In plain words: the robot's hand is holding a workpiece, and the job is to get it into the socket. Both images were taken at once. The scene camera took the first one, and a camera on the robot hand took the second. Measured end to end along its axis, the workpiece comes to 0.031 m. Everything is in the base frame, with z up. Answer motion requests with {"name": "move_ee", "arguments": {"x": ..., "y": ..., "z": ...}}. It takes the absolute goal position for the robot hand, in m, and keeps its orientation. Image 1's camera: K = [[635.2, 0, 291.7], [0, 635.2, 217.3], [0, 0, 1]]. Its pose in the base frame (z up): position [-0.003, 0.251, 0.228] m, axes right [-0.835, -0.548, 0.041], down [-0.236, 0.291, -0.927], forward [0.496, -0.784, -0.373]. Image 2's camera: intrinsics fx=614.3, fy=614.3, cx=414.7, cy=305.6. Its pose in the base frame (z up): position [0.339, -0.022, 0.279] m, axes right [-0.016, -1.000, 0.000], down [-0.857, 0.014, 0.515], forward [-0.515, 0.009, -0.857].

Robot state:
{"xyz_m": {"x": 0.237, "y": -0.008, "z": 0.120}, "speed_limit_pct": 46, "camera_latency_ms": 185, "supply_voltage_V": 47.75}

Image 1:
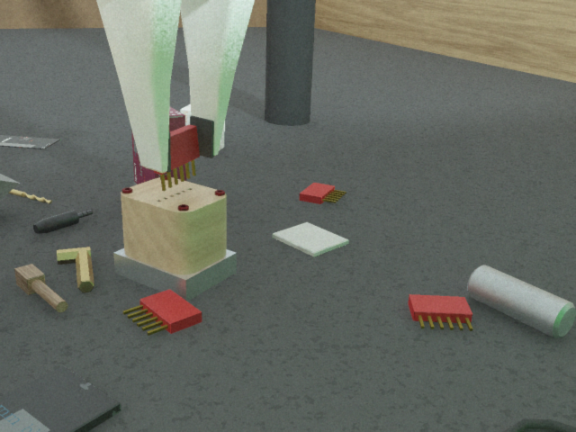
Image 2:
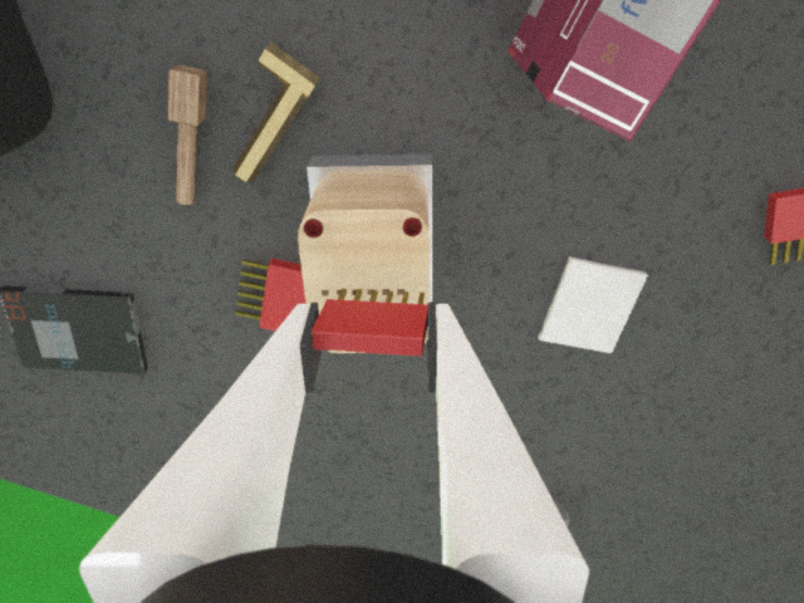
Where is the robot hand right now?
{"x": 0.237, "y": -0.008, "z": 0.120}
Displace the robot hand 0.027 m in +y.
{"name": "move_ee", "arguments": {"x": 0.237, "y": 0.019, "z": 0.120}}
